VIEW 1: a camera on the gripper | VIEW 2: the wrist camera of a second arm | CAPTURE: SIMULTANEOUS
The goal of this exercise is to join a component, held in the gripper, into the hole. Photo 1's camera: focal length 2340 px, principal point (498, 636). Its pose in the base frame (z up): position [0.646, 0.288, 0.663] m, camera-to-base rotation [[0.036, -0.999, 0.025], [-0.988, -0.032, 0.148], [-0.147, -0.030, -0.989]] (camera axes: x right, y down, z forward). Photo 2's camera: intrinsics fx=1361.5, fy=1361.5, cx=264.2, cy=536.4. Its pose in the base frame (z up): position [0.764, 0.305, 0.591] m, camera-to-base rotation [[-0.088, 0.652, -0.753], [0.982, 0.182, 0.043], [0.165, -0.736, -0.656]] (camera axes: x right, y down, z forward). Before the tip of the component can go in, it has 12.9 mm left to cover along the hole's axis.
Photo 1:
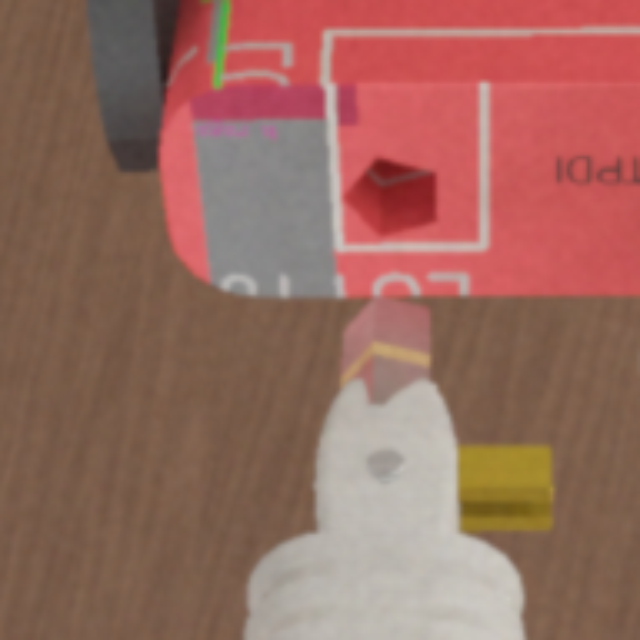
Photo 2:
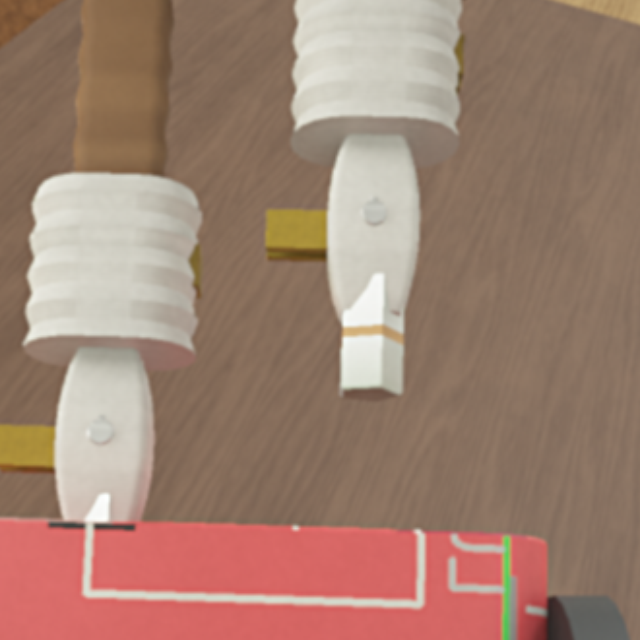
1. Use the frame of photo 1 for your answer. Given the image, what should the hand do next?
It's lined up and straight, so slide it straight in.
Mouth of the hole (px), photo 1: (394, 197)
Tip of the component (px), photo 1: (391, 328)
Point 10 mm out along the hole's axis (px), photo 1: (392, 297)
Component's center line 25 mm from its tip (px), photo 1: (384, 634)
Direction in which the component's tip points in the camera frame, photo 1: [-0.02, -0.74, 0.67]
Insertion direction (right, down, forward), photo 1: [-0.02, -0.74, 0.67]
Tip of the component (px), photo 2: (368, 394)
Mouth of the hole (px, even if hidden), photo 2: (364, 544)
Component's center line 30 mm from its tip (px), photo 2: (376, 63)
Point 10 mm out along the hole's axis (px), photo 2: (367, 427)
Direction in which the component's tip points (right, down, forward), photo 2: [-0.04, 0.99, -0.14]
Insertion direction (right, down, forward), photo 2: [-0.04, 0.99, -0.14]
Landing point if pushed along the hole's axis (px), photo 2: (364, 544)
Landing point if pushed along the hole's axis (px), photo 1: (394, 197)

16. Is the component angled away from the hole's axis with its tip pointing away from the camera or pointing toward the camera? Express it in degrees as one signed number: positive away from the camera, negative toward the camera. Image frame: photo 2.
0
